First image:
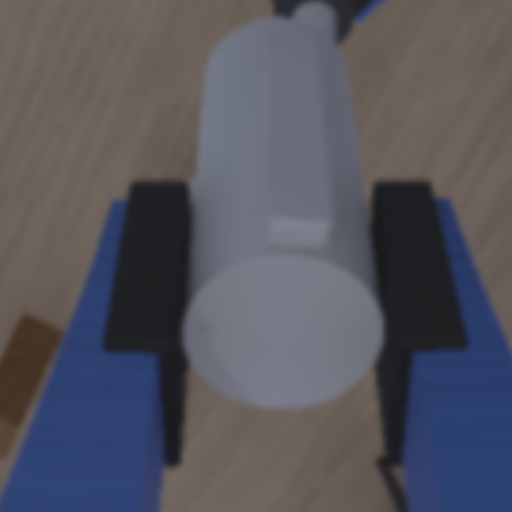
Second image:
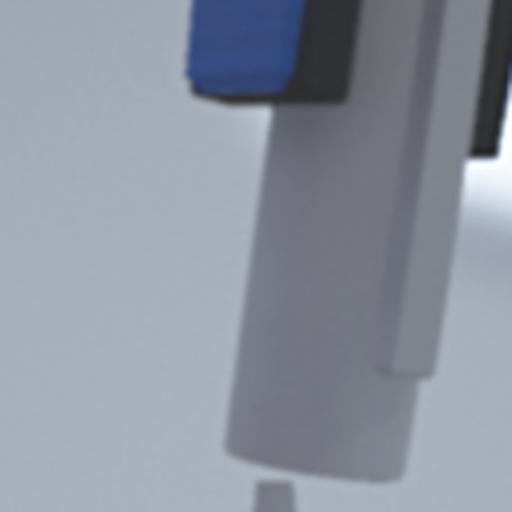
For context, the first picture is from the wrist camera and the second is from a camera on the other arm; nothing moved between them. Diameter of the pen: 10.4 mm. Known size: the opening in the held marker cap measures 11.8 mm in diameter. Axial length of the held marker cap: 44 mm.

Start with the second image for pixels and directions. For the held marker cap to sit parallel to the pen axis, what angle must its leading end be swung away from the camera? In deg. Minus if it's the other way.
-6

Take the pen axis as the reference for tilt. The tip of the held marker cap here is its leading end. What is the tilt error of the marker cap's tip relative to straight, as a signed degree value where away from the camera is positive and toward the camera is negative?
+6°

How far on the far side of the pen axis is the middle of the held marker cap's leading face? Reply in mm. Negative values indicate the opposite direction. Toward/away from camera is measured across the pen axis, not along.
3.6

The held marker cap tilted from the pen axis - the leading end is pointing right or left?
left

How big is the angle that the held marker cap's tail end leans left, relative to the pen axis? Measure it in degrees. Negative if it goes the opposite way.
-8
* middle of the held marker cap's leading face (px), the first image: (276, 81)
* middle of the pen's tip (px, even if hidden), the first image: (319, 72)
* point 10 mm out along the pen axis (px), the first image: (325, 130)
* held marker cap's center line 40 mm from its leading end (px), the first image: (282, 307)
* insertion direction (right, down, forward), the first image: [-0.01, -0.56, 0.83]
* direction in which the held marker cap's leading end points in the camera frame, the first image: [0.02, -0.40, 0.92]
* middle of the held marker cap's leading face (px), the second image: (313, 463)
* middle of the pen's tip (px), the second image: (274, 482)
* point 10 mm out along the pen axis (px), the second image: (274, 359)
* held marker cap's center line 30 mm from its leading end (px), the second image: (365, 113)
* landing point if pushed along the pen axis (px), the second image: (313, 480)
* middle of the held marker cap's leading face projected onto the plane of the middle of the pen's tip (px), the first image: (275, 73)

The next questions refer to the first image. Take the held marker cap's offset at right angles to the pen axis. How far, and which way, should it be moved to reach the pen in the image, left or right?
4.9 mm right

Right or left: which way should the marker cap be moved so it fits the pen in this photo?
right
